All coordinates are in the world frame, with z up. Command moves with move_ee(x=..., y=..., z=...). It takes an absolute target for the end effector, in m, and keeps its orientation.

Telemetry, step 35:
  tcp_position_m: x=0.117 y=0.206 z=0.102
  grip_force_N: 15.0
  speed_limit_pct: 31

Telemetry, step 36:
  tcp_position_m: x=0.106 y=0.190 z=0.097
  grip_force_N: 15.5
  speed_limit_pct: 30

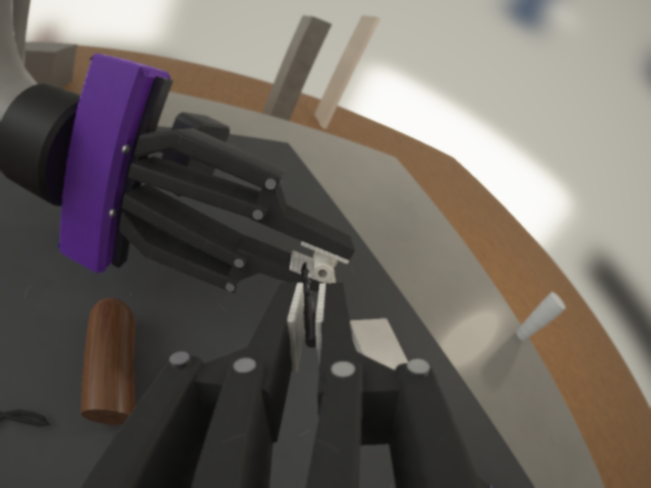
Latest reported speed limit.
30%
